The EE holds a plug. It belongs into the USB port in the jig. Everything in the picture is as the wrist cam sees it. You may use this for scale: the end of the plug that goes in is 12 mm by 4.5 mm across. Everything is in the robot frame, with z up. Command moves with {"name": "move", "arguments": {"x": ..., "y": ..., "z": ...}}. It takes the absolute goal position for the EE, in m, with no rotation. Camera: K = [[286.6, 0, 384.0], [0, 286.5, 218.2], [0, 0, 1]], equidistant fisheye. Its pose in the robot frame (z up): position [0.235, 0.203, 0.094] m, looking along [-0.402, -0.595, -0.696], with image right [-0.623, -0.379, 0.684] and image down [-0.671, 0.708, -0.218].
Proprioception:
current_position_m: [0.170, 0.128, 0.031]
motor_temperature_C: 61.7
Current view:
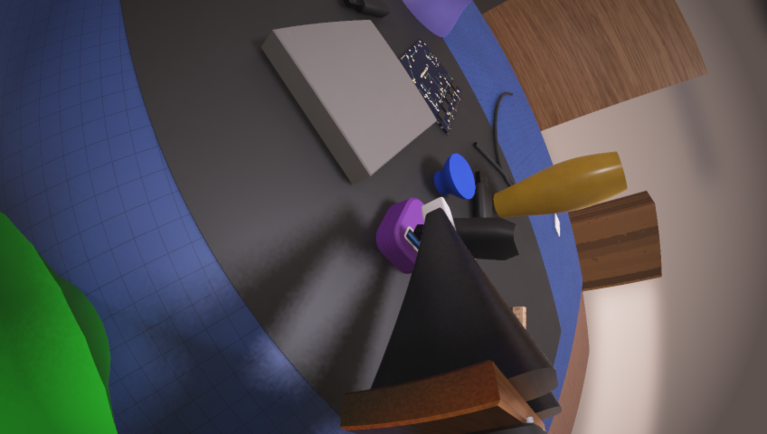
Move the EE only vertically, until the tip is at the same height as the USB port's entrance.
{"name": "move", "arguments": {"x": 0.170, "y": 0.128, "z": 0.026}}
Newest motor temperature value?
61.7 C
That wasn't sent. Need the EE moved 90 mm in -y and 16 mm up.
{"name": "move", "arguments": {"x": 0.170, "y": 0.038, "z": 0.047}}
